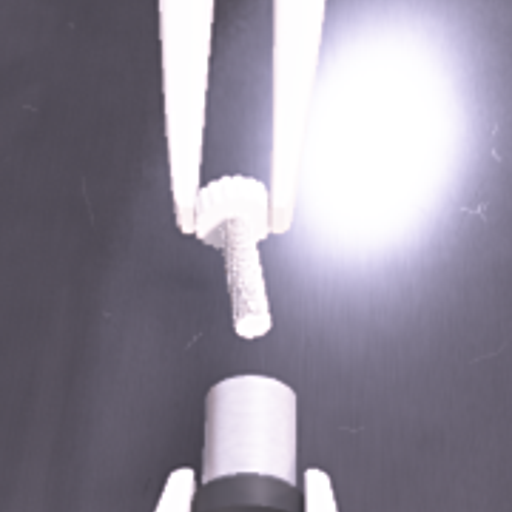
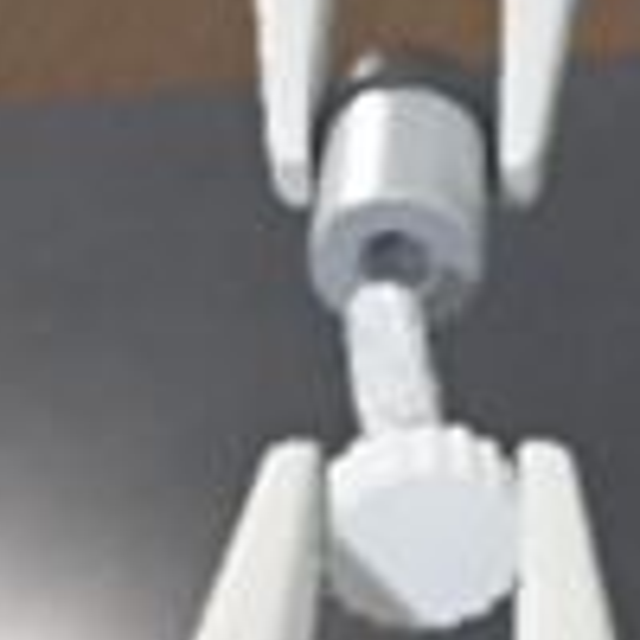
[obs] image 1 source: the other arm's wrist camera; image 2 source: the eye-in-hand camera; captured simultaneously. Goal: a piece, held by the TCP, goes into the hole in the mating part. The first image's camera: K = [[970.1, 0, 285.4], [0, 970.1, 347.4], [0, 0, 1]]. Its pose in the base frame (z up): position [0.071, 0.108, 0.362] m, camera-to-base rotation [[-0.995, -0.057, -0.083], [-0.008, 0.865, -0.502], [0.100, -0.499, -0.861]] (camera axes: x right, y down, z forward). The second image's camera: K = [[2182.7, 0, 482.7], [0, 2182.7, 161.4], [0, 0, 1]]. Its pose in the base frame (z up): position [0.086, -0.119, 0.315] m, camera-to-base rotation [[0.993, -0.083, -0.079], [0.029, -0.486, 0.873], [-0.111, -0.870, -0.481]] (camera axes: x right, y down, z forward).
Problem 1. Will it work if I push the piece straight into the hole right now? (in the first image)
No. Tilt the piece's rear end 9 degrees to the right, pivoting on its tip. Shift the piece 3 mm away from the viewer. Then push it straight in.
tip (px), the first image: (253, 327)
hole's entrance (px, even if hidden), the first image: (251, 397)
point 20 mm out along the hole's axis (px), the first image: (254, 298)
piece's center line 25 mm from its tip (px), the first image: (233, 214)
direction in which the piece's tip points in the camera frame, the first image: [0.16, 0.83, -0.54]
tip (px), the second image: (383, 314)
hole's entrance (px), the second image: (395, 265)
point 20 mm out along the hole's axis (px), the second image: (380, 415)
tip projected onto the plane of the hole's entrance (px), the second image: (392, 232)
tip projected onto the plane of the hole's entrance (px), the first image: (251, 387)
